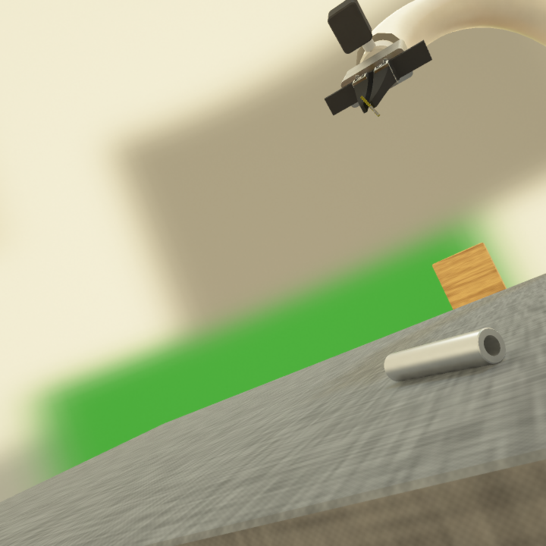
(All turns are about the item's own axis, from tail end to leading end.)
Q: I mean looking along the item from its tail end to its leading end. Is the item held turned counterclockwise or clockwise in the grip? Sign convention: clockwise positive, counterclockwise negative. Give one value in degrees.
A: 18
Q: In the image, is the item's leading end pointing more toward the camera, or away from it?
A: Toward
